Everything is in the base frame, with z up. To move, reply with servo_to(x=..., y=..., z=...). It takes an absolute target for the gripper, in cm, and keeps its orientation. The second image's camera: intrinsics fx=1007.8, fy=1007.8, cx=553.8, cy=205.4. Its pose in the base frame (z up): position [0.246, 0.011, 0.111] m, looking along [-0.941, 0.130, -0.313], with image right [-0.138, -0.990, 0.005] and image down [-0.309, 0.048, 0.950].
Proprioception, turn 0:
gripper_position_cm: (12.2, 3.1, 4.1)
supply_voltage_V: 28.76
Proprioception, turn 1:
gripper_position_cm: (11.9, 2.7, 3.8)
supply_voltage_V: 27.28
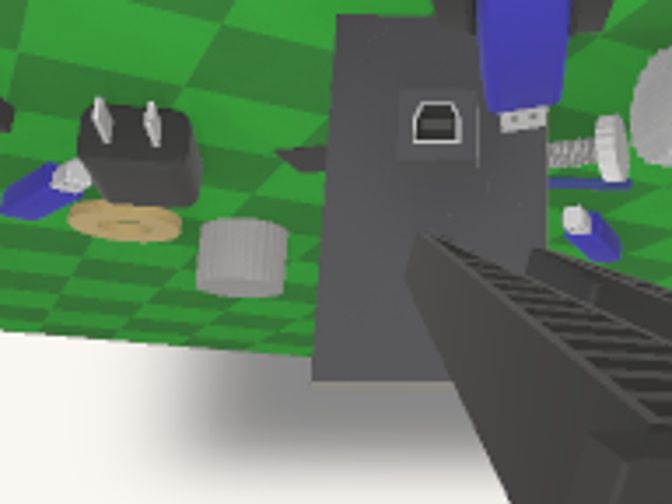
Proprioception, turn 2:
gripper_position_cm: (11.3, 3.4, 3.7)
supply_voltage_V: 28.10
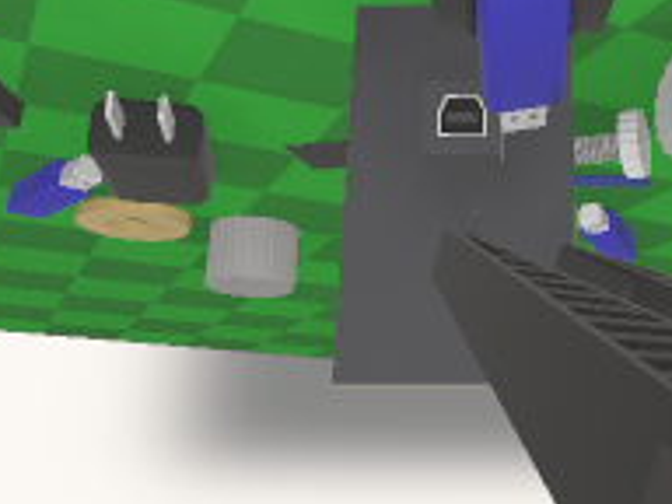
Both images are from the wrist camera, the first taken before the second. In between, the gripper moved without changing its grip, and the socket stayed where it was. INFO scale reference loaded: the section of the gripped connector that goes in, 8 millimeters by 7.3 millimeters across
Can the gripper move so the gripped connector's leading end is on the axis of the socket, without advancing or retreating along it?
servo_to(x=11.5, y=4.6, z=3.1)

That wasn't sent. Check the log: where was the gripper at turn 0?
(12.2, 3.1, 4.1)
